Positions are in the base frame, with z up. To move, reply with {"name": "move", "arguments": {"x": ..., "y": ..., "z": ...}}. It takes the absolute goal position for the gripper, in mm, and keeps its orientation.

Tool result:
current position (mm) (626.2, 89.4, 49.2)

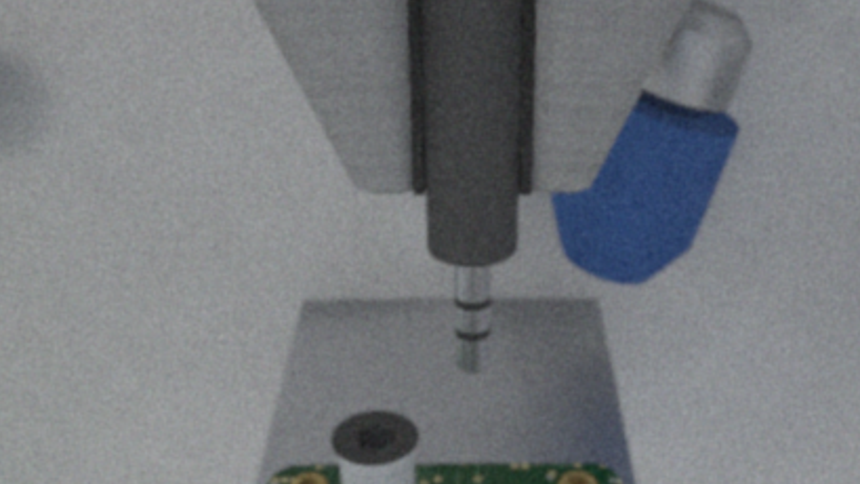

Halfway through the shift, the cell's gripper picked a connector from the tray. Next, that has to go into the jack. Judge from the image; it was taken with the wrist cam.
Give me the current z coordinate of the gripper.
49.2 mm
